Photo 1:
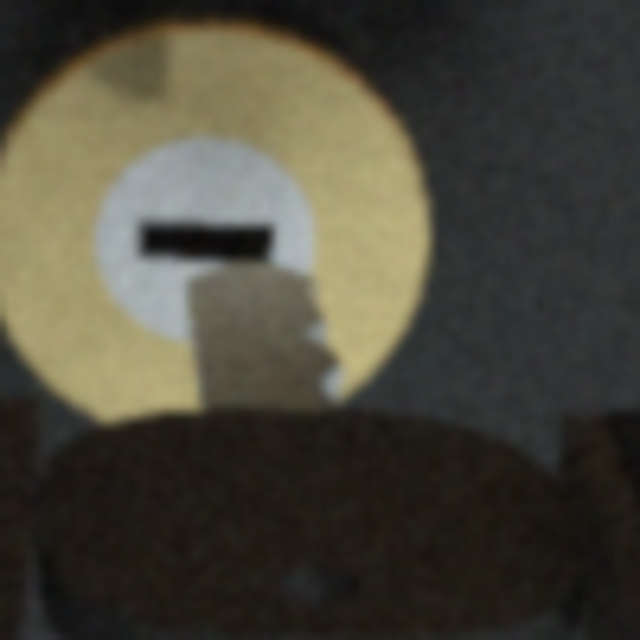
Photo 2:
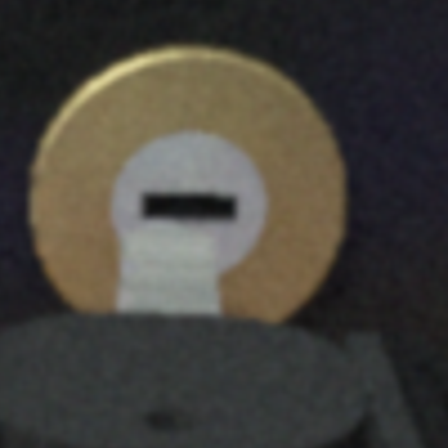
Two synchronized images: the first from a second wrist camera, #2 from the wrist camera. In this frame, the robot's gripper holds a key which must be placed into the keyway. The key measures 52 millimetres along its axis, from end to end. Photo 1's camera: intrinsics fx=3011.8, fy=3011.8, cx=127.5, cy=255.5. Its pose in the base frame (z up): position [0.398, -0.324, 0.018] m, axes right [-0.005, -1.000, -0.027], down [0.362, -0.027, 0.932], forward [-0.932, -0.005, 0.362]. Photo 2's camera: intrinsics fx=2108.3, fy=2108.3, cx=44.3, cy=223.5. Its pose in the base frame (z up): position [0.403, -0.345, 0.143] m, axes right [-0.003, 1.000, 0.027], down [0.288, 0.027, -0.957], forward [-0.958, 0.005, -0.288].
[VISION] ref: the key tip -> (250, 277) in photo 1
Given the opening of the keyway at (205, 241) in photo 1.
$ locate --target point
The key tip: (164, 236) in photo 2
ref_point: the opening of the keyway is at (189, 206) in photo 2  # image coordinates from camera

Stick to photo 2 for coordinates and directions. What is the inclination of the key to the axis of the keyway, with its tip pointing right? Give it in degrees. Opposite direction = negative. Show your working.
Tip at (164, 236)
30 mm back along its center line: (168, 356)
If it were straight, that would be at (184, 351)
The difference has a component of 16.5 px left
At about 13.14 px/mm, that's 16.5 / 13.14 = 1.3 mm
Its rear end leans asin(1.3 / 30) = 2° that way, so its tip points right
=> 2
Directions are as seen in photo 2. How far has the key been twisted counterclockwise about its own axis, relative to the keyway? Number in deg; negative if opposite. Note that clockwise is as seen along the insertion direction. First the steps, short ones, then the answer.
Across its tip, its midline runs from (150, 235) to (178, 236)
Matched to the keyway, that would run from (150, 235) to (178, 236)
So it's rolled about 0°
=> 0
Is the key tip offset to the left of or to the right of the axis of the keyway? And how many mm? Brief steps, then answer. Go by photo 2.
Tip at (164, 236), keyway at (189, 206)
Gap along the axis ≈ 7.6 mm
Pushed straight in, it lands at (160, 212)
Its miss has a component of 29.5 px left
Scale that way ≈ 10.75 px/mm
Offset = 29.5 / 10.75 = 2.7 mm
=> 2.7 mm left
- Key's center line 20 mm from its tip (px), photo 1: (276, 402)
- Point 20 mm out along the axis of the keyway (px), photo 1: (211, 362)
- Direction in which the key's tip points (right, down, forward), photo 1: [-0.03, -0.35, 0.94]
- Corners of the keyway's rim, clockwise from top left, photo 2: (141, 191), (237, 194), (236, 222), (140, 219)
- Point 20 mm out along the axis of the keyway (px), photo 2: (203, 273)
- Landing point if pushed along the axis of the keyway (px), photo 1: (246, 234)
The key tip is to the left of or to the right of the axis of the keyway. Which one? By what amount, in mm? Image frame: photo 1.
2.7 mm right
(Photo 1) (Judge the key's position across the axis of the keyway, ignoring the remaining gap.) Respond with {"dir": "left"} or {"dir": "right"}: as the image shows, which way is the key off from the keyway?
{"dir": "right"}
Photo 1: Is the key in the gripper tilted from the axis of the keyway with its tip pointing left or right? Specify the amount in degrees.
2 degrees left
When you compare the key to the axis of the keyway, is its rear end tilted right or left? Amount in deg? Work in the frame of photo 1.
2 degrees right
